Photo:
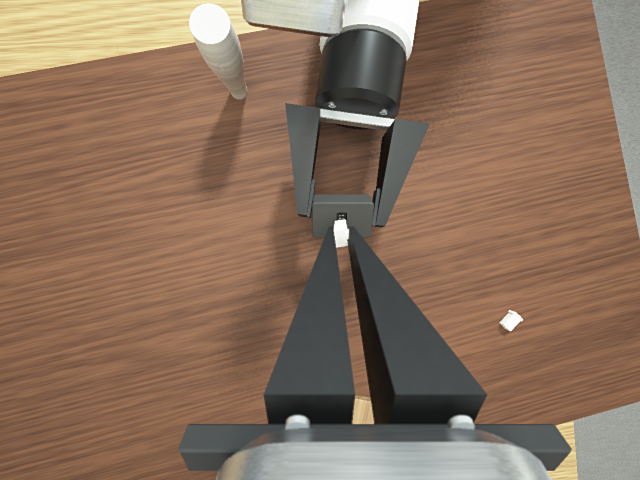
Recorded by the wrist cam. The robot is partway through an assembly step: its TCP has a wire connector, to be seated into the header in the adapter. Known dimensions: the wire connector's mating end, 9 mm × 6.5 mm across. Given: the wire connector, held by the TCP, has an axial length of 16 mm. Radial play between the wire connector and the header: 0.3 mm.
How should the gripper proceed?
Tilt the wire connector's tail end 6° right, pivoting on its tip. Roll it 13° clockwise, as seen from its tail end. Move the wire connector 1 mm right and 2 mm away from the camera. Then slide it straight in.
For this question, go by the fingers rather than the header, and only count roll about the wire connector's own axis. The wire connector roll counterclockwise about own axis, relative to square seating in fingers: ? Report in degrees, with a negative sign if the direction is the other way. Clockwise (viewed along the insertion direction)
13
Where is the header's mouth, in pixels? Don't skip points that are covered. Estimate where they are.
(341, 219)
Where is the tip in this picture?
(341, 226)
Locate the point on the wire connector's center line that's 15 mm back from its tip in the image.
(340, 238)
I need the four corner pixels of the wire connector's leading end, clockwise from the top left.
(334, 221), (345, 219), (347, 232), (337, 233)
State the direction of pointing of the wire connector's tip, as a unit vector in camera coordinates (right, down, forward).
[0.10, -0.48, 0.87]
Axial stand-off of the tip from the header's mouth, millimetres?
16 mm
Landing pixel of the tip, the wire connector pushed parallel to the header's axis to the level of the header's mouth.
(339, 216)
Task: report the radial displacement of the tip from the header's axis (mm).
2 mm
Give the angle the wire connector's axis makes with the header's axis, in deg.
6°
